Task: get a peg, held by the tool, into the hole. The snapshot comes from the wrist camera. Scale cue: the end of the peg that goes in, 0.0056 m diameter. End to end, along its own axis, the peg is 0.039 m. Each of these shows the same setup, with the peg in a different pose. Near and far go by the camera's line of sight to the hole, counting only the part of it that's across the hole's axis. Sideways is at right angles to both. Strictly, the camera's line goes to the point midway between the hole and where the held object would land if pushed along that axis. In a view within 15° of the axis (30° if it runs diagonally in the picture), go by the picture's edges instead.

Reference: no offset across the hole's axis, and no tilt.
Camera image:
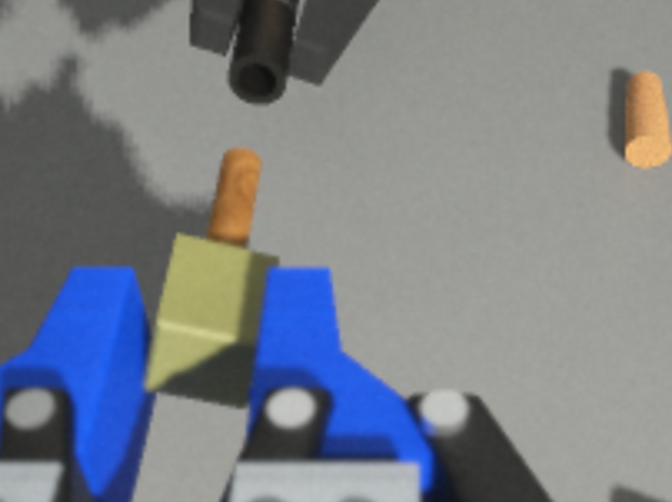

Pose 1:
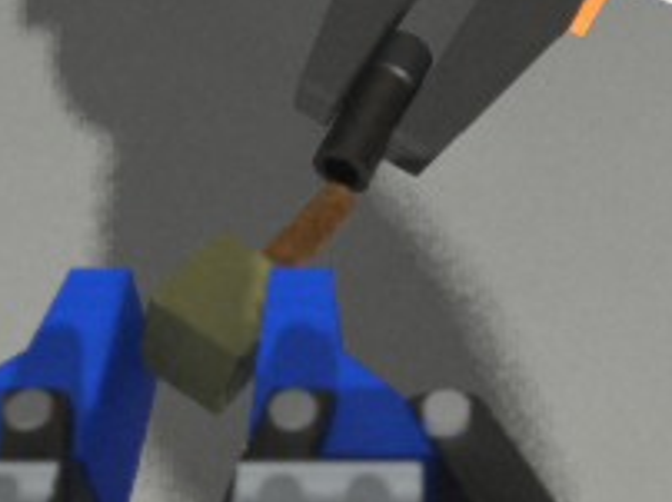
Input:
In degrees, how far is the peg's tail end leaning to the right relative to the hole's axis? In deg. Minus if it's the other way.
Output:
-11
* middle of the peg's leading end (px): (338, 200)
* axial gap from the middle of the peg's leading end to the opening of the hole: 5.2 mm

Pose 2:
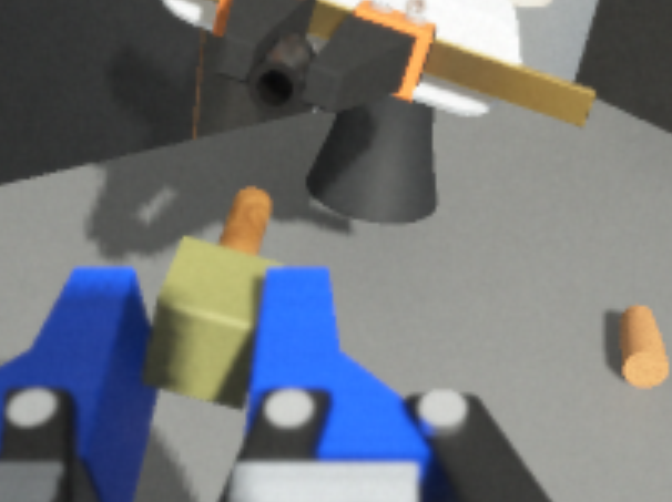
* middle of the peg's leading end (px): (252, 205)
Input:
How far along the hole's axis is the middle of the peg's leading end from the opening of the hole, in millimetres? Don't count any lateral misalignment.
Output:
Unclear when looking along the axis: roughly 21 to 41 mm. A side view would settle it.

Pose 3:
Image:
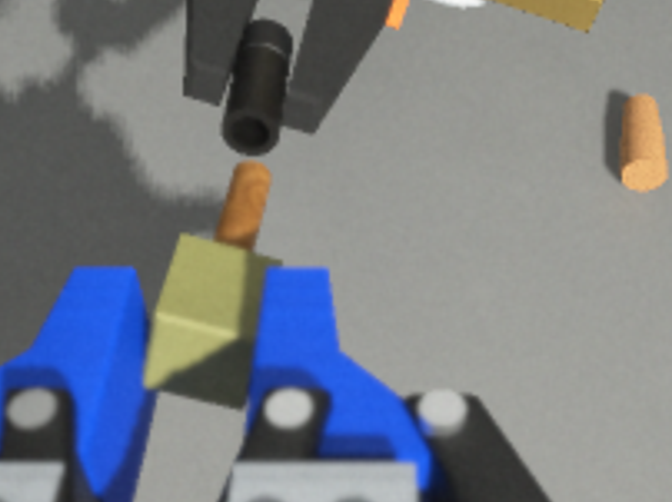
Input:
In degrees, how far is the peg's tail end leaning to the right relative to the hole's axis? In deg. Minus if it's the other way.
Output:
-3
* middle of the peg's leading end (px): (252, 176)
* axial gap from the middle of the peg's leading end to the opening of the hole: 15.1 mm

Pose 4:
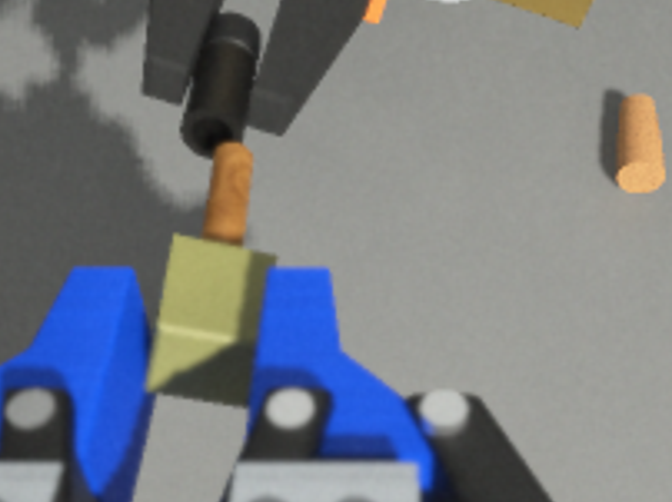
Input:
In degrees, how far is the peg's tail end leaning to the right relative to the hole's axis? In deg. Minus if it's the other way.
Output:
2
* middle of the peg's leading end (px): (233, 158)
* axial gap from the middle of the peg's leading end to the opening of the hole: 5.0 mm
